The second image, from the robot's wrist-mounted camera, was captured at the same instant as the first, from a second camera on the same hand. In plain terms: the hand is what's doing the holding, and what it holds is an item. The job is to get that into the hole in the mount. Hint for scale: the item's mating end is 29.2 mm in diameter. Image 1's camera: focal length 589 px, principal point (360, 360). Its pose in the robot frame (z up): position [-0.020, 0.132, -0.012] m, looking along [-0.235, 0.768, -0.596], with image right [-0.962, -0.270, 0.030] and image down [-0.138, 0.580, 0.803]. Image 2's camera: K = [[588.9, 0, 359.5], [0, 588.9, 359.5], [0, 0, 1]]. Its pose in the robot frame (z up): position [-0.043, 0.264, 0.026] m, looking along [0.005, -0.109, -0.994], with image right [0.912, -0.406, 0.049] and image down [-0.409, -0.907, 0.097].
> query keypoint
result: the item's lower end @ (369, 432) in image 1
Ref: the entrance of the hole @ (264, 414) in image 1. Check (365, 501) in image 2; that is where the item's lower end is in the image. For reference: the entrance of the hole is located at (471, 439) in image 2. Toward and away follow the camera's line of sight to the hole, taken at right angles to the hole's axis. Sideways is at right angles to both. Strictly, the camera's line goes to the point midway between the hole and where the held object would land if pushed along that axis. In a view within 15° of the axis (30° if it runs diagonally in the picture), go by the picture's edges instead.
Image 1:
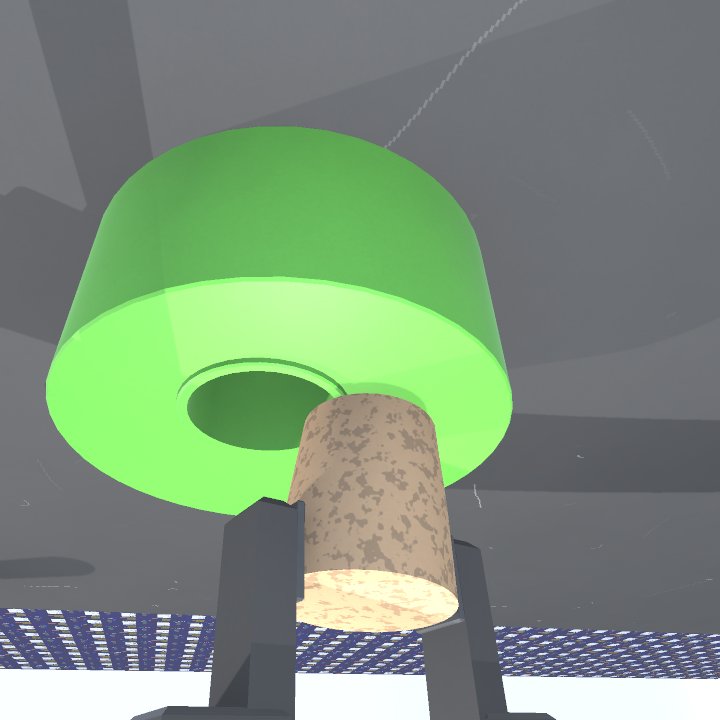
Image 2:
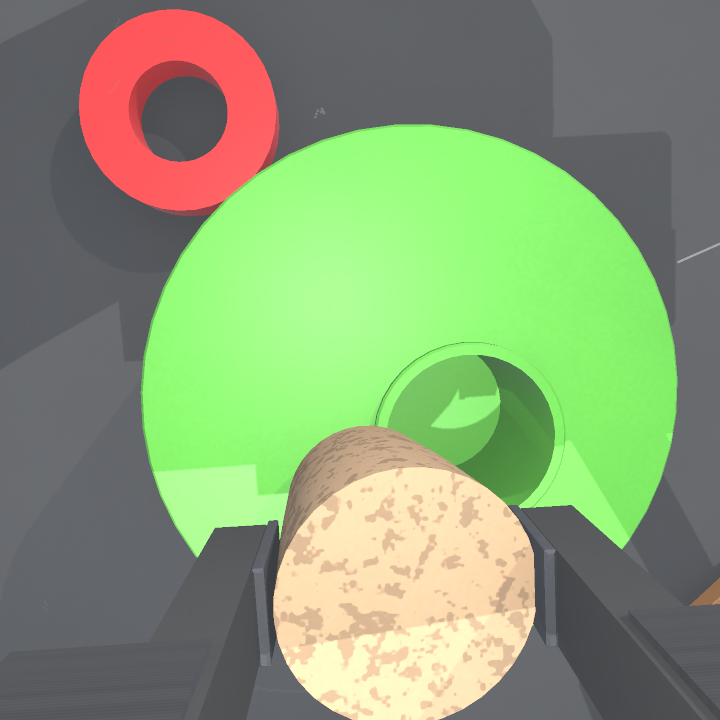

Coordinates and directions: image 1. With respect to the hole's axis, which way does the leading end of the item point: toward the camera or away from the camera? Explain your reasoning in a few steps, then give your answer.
If it were straight, the item would be seen about 60° from end-on
It's seen about 57° from end-on
Its back end leans 60 - 57 = 3° toward the camera, so its leading end points away from the camera
Answer: Away
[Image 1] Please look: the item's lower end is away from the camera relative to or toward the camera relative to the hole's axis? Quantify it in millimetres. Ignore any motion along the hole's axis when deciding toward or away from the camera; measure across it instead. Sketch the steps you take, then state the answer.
Image 1: leading end at (369, 432), hole at (264, 414)
Image 2: leading end at (365, 501), hole at (471, 439)
Let g be the gap along the axis, d the offset away from image 1's camera, and s the offset to the right in image 1
s ≈ 20.8 mm
In image 1 it looks 2.2 mm out along the axis: 0.86 g + 0.51 d - 0.05 s = 2.2
In image 2 it looks -5.1 mm out along the axis: 0.32 g - 0.93 d - 0.16 s = -5.1
Solving: g = 2.2 mm, d = 2.7 mm
Answer: Away, 2.7 mm
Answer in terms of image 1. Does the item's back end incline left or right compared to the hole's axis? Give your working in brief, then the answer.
Leading end at (369, 432)
30 mm back along its center line: (364, 583)
If it were straight, that would be at (376, 586)
The difference has a component of 13.2 px left
At about 5.89 px/mm, that's 13.2 / 5.89 = 2.2 mm
Its back end leans asin(2.2 / 30) = 4° that way, so its leading end points right
Answer: Left
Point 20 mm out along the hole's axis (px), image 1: (257, 512)
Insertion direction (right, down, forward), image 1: [-0.03, -0.80, 0.60]
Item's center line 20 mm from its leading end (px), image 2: (387, 550)
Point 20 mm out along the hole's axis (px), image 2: (504, 472)
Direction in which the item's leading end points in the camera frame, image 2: [-0.14, -0.10, 0.99]
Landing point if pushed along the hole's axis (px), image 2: (364, 497)
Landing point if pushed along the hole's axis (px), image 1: (369, 422)
